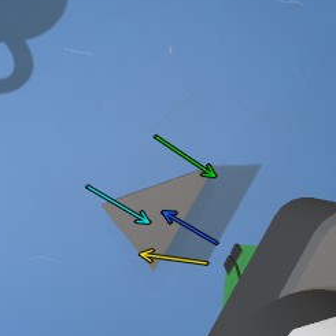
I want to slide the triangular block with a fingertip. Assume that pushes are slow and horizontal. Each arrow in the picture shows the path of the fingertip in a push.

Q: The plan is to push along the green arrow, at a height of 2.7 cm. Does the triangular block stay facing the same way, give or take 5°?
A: No.
